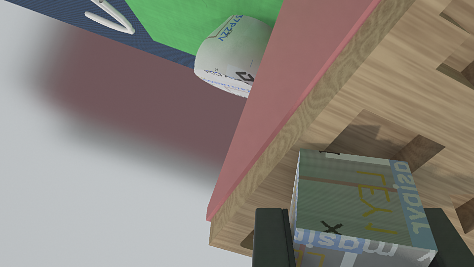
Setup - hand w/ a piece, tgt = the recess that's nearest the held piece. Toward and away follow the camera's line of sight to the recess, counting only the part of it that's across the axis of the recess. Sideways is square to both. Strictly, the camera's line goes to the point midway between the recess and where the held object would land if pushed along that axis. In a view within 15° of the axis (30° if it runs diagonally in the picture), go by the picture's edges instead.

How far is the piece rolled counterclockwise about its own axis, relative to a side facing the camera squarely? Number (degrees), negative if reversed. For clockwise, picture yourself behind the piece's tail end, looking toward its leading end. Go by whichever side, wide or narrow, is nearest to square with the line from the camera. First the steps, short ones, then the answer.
Across its leading end, its midline runs from [295, 183] to [389, 196]
Square to the camera, that would run from [295, 191] to [391, 188]
So it's rolled about 15° clockwise
Answer: -15
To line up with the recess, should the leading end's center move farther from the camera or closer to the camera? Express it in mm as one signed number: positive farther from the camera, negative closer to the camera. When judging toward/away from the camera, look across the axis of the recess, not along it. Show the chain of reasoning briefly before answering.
Leading end at [341, 189], recess at [369, 161]
Gap along the axis ≈ 6.6 mm
Pushed straight in, it lands at [337, 175]
Its miss has a component of 5.7 px farther from the camera
Scale that way ≈ 1.79 px/mm
Offset = 5.7 / 1.79 = 3.2 mm
Answer: -3.2
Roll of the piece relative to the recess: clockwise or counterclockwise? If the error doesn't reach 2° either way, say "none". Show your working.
Across its leading end, its midline runs from [295, 183] to [389, 196]
Matched to the recess, that would run from [302, 169] to [379, 209]
So it's rolled about 26° counterclockwise
Answer: counterclockwise
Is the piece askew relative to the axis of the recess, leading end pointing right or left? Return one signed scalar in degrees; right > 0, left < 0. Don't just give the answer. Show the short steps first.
Leading end at [341, 189]
20 mm back along its center line: [346, 235]
If it were straight, that would be at [355, 239]
The difference has a component of 7.4 px left
At about 3.27 px/mm, that's 7.4 / 3.27 = 2.3 mm
Its tail end leans asin(2.3 / 20) = 7° that way, so its leading end points right
Answer: +7
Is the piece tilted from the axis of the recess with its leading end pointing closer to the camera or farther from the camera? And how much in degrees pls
8° farther
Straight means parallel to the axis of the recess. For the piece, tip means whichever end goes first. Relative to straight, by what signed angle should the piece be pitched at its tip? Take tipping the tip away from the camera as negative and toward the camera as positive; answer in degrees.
+8°
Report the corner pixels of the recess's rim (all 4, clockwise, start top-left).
[363, 108], [446, 146], [374, 202], [300, 175]
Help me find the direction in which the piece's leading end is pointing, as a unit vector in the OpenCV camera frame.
[0.19, -0.58, 0.79]
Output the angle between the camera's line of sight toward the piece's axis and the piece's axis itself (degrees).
46
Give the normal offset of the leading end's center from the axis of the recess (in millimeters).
12.6
